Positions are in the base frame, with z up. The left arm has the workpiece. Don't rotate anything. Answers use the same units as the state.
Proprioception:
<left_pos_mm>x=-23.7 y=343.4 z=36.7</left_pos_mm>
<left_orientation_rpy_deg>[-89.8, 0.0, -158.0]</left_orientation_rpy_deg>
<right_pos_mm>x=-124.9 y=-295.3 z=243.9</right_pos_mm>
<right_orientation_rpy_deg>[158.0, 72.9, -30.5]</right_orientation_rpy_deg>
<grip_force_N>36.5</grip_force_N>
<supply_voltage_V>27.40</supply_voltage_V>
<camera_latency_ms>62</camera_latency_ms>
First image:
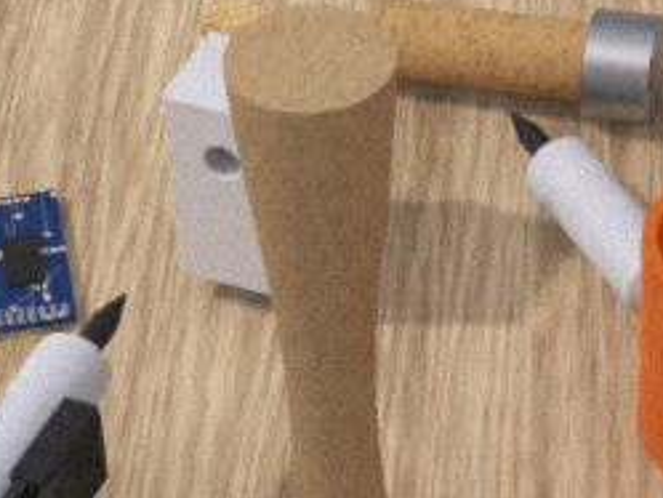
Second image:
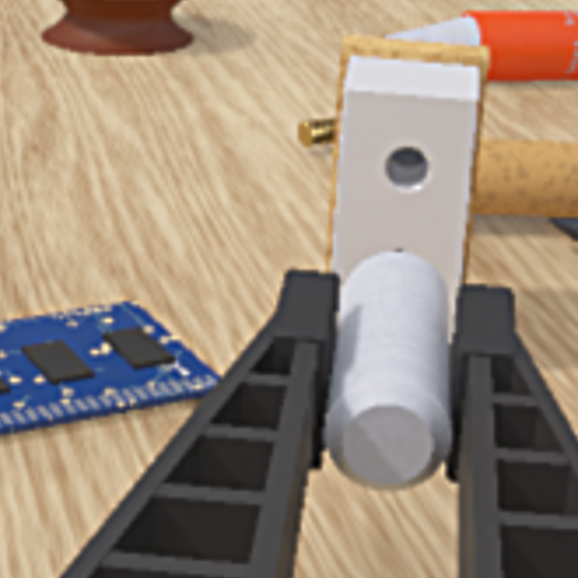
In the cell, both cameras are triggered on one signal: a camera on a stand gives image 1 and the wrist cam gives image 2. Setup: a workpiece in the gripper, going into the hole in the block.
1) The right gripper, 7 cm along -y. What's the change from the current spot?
x=0.0 y=-70.0 z=0.0
